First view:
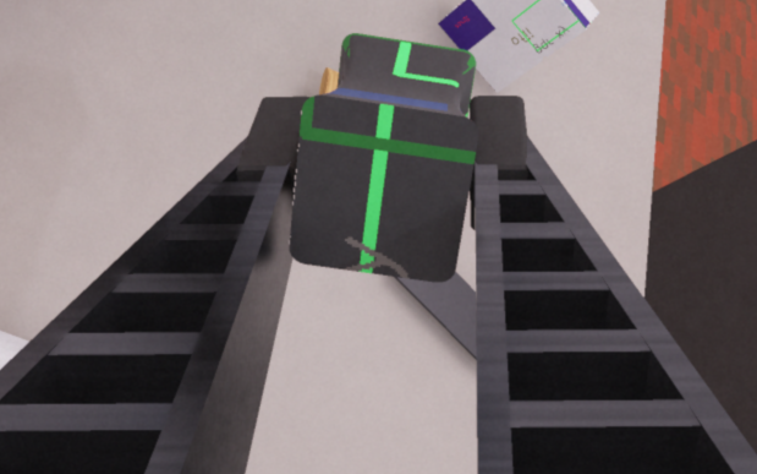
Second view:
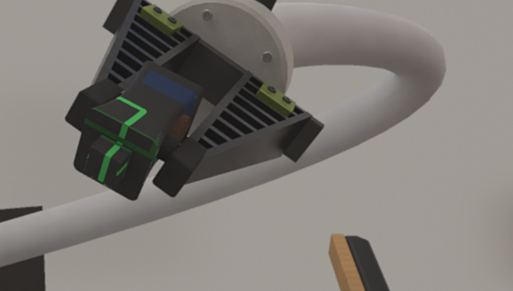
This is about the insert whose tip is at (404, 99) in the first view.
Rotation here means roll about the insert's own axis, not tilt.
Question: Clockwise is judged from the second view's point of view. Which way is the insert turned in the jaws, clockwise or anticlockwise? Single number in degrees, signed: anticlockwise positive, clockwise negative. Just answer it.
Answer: 9.2
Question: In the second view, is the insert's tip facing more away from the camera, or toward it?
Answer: toward
